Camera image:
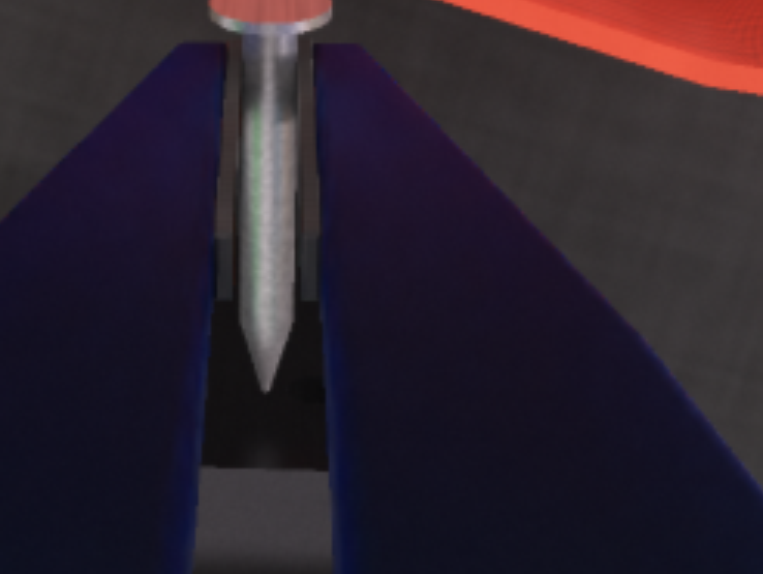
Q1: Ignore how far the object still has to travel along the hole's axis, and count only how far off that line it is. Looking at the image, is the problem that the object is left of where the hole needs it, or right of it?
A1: It's left of it.
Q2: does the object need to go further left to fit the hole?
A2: no
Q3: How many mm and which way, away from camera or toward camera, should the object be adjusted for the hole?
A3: 5.6 mm away from the camera.
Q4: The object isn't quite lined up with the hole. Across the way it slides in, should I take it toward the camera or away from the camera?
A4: away
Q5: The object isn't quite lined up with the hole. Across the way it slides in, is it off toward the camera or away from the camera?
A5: toward
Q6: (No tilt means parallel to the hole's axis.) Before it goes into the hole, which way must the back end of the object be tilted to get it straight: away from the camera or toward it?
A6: The back end must be tilted 5° away from the camera.
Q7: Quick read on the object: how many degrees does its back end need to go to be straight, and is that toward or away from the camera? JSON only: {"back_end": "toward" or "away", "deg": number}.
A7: {"back_end": "away", "deg": 5}
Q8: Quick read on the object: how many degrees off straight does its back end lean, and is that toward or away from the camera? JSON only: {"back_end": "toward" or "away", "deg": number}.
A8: {"back_end": "toward", "deg": 5}
